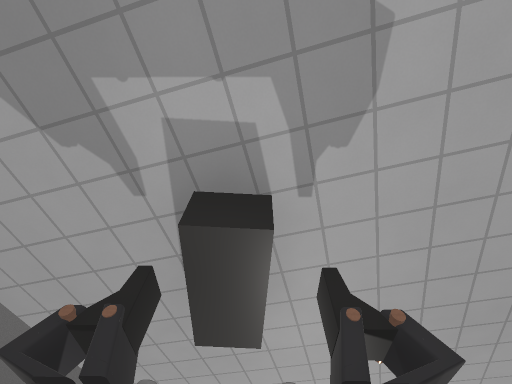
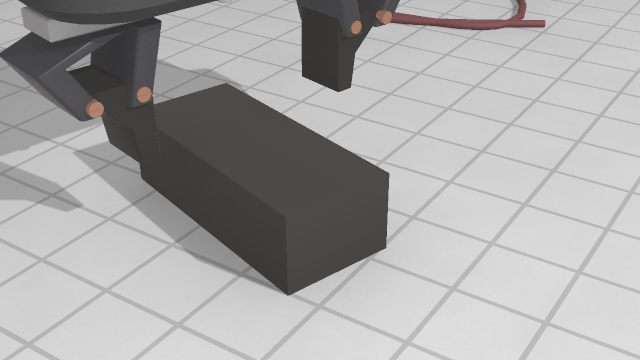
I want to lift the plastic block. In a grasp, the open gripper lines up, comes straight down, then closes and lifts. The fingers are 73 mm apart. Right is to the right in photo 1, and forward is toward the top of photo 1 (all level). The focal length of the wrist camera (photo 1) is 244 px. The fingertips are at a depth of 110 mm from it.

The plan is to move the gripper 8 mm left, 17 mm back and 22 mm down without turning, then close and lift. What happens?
It's held firmly, and lifts cleanly.

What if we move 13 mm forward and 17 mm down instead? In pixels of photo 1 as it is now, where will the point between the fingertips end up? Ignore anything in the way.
(239, 234)

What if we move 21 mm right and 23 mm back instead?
(281, 314)
